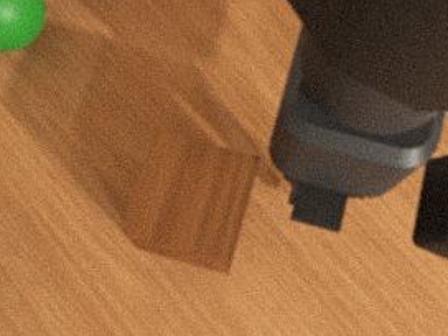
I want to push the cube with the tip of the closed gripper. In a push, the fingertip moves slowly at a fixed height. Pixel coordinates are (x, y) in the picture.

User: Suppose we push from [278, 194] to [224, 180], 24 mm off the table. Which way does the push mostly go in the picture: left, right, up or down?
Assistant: left

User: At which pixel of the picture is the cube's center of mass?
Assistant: [194, 207]

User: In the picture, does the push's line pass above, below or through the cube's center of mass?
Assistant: Above it

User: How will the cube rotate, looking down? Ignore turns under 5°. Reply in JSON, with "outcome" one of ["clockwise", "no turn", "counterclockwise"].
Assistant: {"outcome": "counterclockwise"}
